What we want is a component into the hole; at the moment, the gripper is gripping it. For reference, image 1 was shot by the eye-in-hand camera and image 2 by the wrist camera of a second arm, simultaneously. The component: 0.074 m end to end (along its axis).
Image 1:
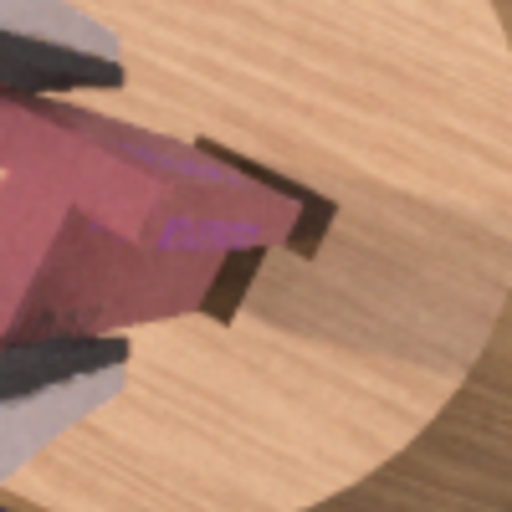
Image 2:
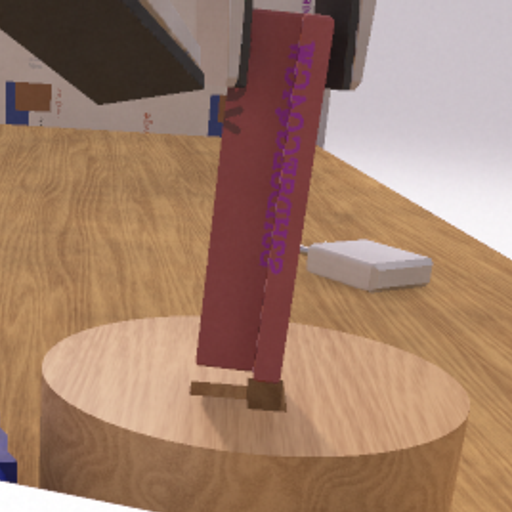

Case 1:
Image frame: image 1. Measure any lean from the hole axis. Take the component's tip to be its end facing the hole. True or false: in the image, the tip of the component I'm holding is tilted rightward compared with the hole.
False

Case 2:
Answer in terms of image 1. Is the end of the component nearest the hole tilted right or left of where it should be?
left

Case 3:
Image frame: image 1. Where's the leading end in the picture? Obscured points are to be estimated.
(206, 236)

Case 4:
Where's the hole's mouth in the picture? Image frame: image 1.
(233, 239)

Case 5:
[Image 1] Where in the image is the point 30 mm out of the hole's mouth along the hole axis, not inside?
(176, 243)

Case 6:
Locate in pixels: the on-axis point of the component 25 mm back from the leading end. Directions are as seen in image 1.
(162, 234)

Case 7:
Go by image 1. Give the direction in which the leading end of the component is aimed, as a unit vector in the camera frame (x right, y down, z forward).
[0.31, 0.03, 0.95]

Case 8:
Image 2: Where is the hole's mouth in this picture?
(237, 391)

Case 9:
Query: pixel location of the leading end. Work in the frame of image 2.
(237, 366)

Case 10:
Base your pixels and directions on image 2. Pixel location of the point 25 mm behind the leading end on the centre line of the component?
(252, 257)

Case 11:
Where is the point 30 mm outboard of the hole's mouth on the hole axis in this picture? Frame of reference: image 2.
(250, 259)

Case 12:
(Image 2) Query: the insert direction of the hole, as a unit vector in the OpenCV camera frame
[-0.06, 0.92, 0.39]

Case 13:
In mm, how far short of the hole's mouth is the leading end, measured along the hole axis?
5.3 mm

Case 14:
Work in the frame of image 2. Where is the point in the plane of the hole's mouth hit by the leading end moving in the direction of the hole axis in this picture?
(235, 388)

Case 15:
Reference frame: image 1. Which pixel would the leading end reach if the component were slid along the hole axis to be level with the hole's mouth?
(216, 235)
